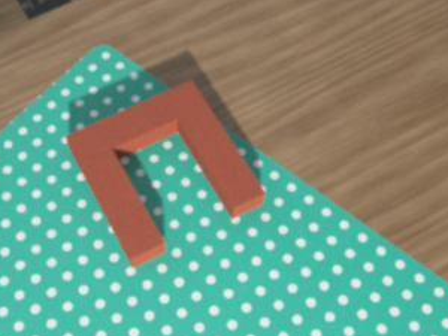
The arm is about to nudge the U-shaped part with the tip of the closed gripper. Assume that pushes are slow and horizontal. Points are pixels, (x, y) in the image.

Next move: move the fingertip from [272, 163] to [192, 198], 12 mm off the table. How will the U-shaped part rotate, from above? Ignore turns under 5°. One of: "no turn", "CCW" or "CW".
CW
